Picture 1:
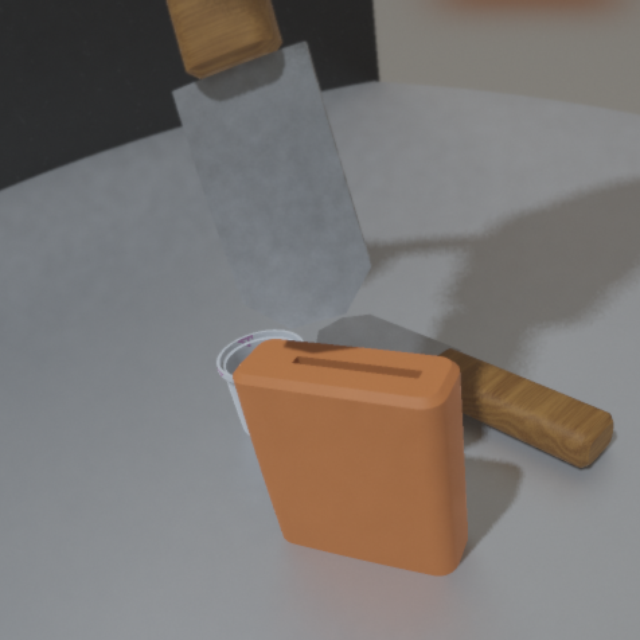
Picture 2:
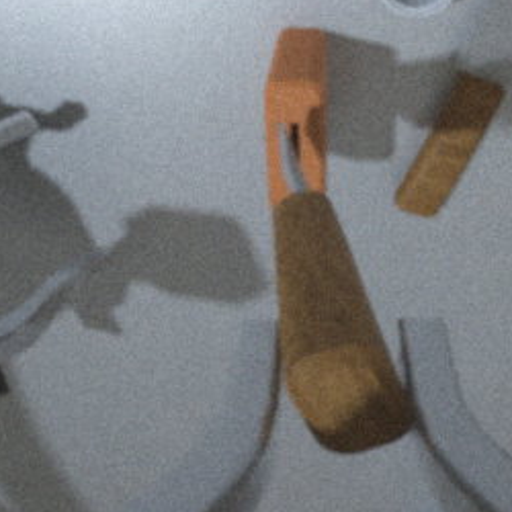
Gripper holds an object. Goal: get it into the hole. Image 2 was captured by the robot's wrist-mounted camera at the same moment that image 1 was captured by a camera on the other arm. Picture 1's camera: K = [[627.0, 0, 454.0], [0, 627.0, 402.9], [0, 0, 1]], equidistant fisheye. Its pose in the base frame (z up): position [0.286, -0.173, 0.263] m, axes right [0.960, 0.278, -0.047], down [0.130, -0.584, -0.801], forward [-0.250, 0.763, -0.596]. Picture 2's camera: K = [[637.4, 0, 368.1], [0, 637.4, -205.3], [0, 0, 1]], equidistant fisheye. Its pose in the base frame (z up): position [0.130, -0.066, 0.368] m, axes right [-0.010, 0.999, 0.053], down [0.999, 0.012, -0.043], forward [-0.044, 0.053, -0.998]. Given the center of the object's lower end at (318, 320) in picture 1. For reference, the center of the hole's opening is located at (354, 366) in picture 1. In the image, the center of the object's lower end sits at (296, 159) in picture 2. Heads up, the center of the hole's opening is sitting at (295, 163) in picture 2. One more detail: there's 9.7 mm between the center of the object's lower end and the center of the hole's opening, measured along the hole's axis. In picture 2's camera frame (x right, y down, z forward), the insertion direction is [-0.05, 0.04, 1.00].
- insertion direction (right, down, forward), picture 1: [0.05, 0.80, 0.60]
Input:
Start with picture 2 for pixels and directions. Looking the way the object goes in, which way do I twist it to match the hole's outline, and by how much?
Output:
Clockwise, 19°
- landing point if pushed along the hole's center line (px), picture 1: (325, 360)
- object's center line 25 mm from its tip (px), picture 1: (279, 204)
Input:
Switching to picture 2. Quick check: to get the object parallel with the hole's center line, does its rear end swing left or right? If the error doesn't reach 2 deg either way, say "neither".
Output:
left
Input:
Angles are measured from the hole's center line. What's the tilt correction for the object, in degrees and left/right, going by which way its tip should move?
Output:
5° right
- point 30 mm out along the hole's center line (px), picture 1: (334, 230)
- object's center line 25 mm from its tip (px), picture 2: (301, 186)
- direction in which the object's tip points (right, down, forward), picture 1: [0.24, 0.87, 0.44]
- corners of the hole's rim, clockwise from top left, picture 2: (289, 122), (299, 122), (301, 201), (292, 200)
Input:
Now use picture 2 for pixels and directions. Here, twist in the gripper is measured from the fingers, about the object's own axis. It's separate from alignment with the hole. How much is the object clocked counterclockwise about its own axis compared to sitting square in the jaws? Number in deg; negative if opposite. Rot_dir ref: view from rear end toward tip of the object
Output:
+19
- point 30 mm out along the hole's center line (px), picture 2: (290, 218)
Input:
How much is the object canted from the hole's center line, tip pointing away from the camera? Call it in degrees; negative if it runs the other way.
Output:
+14
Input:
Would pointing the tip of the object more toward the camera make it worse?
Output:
No
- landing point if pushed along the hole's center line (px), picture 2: (298, 143)
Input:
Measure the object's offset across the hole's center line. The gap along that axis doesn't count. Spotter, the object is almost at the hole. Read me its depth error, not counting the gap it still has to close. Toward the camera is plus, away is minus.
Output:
+7.3 mm
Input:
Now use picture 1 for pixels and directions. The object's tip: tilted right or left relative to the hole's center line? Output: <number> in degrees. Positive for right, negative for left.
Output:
+9
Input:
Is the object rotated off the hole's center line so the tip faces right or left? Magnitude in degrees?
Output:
9 deg right
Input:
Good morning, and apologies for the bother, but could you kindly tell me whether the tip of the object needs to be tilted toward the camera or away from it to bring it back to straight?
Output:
Away
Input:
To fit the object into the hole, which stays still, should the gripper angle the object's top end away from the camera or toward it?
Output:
Angle the top end 12 degrees toward the camera.
